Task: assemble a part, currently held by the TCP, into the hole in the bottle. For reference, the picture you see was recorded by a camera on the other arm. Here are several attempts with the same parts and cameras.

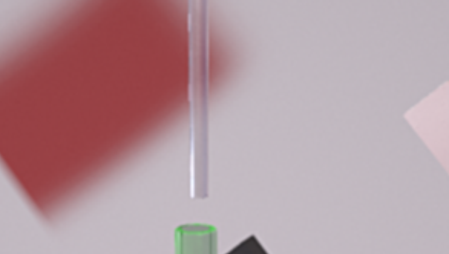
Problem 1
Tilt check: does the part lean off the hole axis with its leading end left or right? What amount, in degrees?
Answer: left, 0.3°
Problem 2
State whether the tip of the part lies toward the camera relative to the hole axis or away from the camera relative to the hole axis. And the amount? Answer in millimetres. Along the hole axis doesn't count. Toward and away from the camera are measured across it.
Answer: away, 1 mm
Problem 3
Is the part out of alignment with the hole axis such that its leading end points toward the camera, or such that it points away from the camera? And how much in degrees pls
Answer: toward, 0.2°
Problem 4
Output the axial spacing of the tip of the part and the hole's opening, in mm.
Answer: 9 mm

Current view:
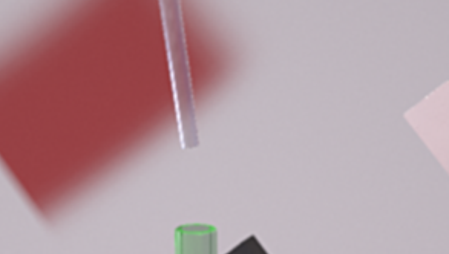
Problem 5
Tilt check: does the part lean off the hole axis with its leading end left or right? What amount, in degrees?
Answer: right, 7.4°
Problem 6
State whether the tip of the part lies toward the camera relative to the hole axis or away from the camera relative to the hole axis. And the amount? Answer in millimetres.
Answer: toward, 1 mm
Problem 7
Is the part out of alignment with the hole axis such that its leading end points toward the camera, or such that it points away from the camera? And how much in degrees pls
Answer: away, 3.4°
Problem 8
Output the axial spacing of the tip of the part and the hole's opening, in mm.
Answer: 24 mm

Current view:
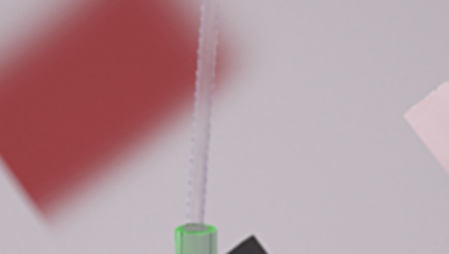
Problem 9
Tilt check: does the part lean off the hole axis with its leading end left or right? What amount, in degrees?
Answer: left, 4.8°
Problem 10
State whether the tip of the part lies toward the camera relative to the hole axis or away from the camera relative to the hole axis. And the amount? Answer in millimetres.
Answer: 0 mm
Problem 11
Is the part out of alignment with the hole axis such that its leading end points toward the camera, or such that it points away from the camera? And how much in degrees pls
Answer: toward, 20.5°
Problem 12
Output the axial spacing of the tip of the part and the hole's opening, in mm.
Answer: 1 mm

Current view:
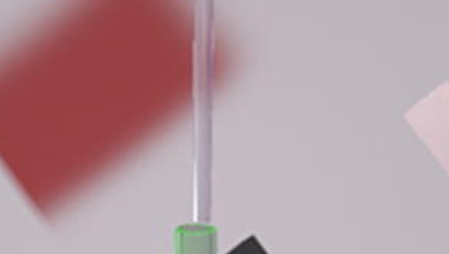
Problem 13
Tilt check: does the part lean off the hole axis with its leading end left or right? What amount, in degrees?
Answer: left, 1.0°
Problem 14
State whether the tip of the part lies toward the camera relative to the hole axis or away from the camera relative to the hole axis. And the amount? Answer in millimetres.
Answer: toward, 1 mm
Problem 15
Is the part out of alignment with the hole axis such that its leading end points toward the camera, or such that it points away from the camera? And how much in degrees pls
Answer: toward, 3.6°
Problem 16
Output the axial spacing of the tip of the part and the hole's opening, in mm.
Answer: 3 mm
